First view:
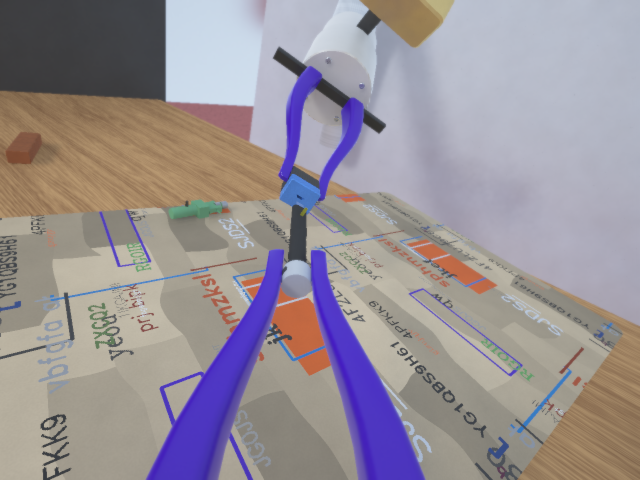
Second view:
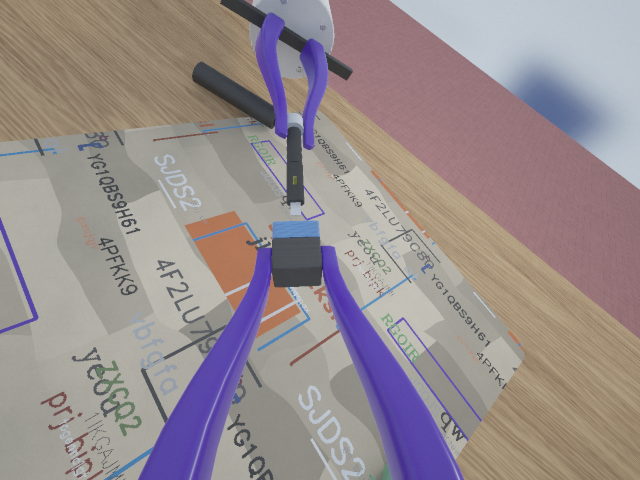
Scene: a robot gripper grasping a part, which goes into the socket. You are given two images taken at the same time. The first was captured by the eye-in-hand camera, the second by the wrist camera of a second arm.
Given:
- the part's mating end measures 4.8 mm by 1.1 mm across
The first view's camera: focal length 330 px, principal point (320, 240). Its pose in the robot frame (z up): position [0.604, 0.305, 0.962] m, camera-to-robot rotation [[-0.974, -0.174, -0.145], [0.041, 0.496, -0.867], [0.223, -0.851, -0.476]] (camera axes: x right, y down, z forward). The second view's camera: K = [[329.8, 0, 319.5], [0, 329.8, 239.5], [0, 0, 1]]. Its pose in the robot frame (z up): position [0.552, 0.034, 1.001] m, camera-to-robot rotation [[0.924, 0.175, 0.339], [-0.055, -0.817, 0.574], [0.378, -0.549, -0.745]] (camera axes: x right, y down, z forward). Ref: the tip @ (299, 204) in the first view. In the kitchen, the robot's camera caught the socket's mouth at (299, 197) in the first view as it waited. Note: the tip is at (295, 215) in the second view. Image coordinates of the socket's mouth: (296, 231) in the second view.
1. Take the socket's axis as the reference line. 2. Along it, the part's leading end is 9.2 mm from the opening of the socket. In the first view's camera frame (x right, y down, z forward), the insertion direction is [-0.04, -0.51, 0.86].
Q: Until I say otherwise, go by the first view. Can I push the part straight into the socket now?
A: Yes. It's lined up and straight, so guide it straight in.
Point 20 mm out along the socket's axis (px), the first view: (299, 212)
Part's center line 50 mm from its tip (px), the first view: (297, 251)
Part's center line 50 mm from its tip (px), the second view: (294, 146)
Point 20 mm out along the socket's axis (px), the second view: (295, 198)
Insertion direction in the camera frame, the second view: [0.06, 0.81, -0.59]
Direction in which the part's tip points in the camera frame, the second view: [0.06, 0.81, -0.59]
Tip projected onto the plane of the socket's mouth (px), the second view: (296, 231)
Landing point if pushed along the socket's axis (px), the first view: (299, 197)
